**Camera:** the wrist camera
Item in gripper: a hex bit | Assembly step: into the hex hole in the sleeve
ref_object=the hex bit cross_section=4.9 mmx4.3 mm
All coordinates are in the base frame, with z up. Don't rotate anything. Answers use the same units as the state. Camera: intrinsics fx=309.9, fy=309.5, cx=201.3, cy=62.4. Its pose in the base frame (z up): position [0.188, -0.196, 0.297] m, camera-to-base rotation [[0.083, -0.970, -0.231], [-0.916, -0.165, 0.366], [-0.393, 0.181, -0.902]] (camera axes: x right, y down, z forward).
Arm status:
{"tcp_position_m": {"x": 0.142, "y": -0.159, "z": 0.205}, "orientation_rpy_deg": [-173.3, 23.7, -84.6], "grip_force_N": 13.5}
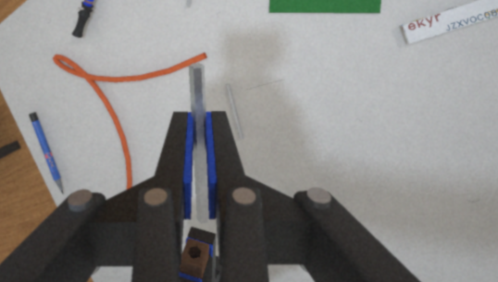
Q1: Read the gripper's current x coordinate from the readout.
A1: 0.142
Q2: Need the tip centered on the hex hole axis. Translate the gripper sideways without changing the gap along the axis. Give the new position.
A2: {"x": 0.142, "y": -0.156, "z": 0.207}
